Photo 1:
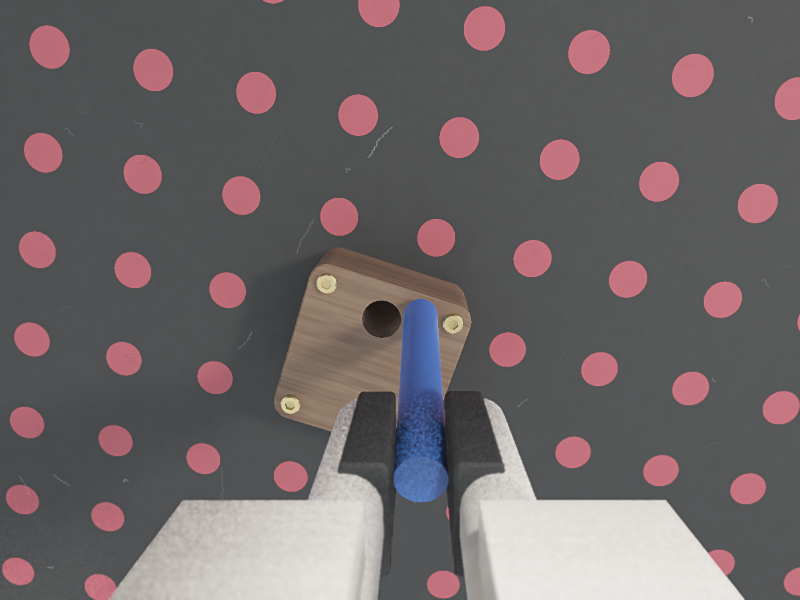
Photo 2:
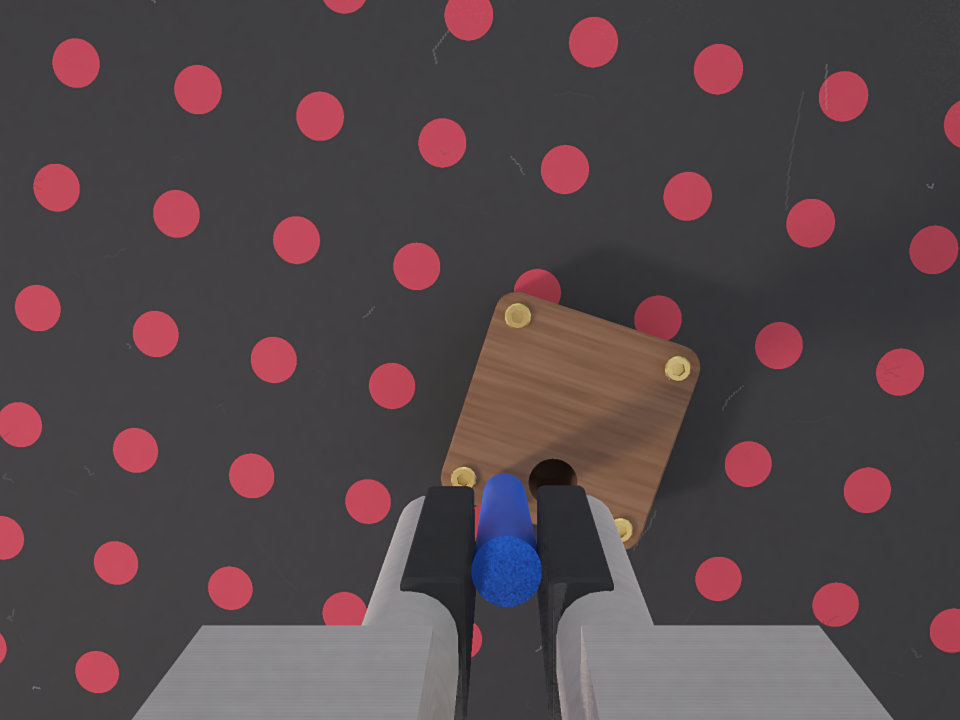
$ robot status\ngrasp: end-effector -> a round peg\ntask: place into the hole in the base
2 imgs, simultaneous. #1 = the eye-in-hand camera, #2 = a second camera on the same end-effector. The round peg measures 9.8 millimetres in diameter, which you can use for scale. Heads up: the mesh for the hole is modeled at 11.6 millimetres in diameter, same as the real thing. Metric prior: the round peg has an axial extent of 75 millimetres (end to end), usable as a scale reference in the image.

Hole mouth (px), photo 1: x=381, y=319
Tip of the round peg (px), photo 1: x=420, y=314
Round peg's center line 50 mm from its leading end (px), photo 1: x=420, y=404
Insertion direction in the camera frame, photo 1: [0.03, -0.26, 0.97]
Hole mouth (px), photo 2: x=553, y=482
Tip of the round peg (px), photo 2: x=504, y=494
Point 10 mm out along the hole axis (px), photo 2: x=555, y=493
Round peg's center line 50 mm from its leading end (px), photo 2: x=505, y=535
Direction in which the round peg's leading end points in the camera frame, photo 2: [0.03, 0.02, 1.00]
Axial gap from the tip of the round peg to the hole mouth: 2.5 mm
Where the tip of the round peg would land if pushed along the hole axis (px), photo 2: x=504, y=491
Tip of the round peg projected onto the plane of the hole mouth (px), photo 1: x=420, y=312
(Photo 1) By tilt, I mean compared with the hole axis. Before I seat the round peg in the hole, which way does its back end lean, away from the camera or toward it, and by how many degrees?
Away from the camera, by 6.8 degrees.
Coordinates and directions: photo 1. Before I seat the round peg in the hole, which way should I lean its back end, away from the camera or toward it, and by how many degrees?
Toward the camera, by 6.8 degrees.
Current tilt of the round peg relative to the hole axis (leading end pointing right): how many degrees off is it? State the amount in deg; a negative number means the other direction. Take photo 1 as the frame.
-0.6
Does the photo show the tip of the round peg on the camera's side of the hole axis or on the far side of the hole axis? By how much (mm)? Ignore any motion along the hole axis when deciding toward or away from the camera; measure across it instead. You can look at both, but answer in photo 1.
Camera's side, 3.4 mm
